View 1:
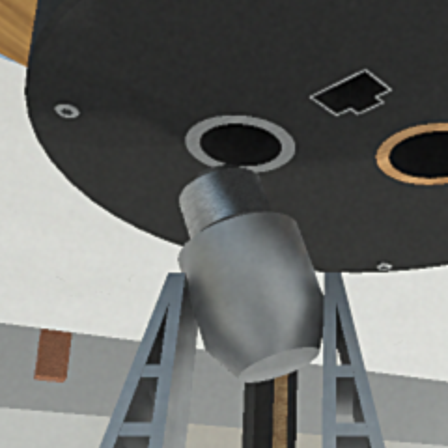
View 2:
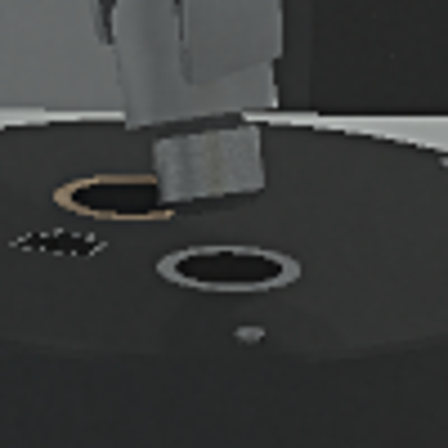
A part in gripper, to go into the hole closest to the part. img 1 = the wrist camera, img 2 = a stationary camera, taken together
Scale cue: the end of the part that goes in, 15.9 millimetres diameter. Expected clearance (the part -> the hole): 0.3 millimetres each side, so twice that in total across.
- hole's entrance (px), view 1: (240, 145)
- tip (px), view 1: (216, 181)
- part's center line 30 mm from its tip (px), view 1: (265, 323)
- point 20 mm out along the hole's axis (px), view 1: (236, 237)
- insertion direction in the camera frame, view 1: [0.00, -0.94, 0.33]
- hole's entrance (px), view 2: (229, 268)
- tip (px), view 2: (215, 211)
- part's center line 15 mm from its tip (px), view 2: (201, 112)
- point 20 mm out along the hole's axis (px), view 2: (232, 141)
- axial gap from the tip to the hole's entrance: 10.6 mm
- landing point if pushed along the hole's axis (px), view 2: (213, 279)
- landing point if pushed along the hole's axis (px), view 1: (219, 132)
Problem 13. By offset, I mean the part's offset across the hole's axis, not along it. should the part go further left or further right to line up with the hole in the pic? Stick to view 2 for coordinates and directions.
further right
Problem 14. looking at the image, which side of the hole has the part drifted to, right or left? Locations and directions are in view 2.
left
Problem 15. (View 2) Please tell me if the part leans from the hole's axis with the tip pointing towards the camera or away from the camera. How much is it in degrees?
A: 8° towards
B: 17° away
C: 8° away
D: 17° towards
D
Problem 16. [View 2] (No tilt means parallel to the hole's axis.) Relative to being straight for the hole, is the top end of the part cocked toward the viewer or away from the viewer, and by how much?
Away from the viewer, 17°
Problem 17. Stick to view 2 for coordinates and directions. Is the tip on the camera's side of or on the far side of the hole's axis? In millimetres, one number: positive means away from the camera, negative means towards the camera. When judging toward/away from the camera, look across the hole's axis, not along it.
-5.4
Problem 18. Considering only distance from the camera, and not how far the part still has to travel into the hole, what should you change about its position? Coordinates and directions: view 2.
Move it farther from the camera
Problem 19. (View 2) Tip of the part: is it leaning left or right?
Right.
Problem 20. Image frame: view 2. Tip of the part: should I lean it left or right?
Left.
